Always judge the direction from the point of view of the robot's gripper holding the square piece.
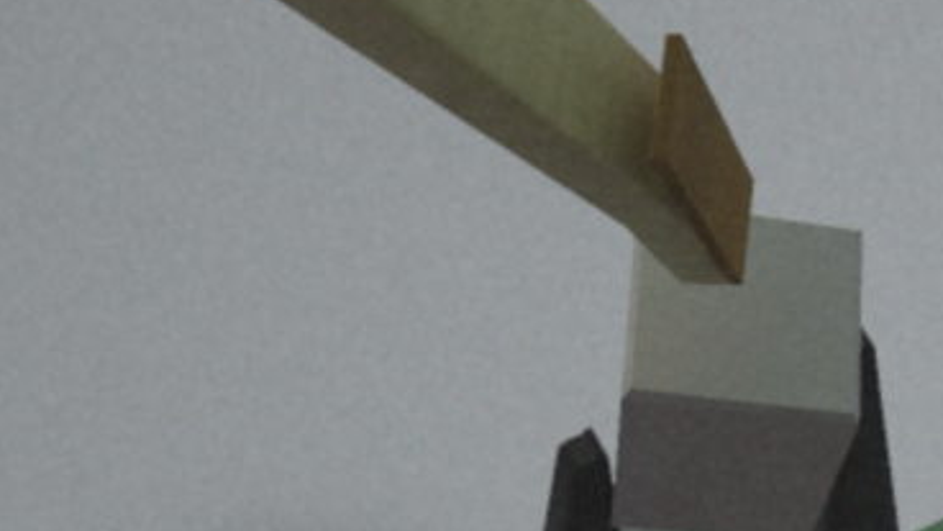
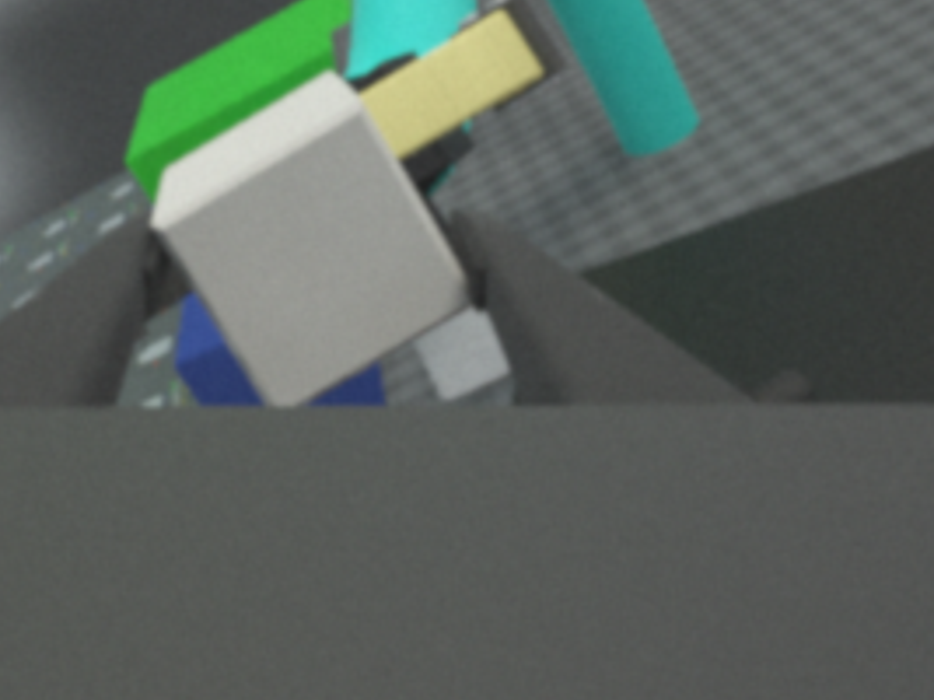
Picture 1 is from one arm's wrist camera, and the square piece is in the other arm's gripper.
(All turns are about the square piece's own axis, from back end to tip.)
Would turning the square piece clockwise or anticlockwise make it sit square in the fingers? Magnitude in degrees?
31 deg clockwise
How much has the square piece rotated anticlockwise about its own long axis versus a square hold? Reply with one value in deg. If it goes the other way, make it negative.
31
